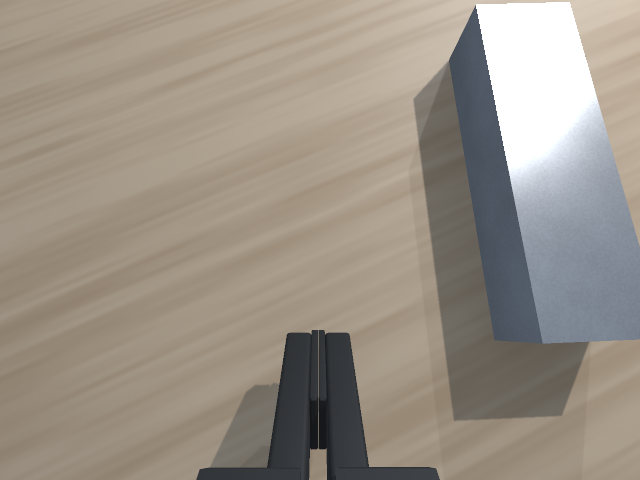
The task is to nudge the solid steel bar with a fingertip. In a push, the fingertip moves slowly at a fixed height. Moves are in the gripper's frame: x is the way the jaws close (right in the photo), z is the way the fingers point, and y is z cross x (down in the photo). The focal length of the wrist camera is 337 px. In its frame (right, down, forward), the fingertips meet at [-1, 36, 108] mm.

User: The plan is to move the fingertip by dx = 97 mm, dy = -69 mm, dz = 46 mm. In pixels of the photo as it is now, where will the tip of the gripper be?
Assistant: [570, 125]

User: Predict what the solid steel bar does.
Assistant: It slides along with almost no turn.
